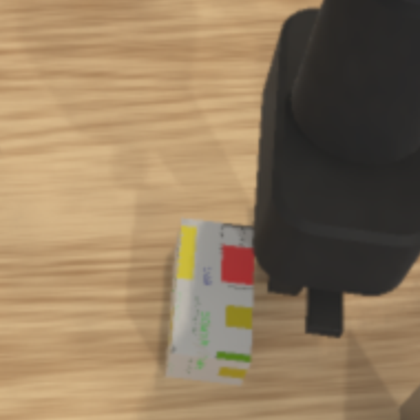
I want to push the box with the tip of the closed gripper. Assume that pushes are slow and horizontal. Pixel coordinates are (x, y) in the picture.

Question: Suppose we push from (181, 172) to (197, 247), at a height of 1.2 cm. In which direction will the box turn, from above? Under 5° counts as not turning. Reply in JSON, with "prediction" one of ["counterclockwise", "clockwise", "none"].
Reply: {"prediction": "none"}
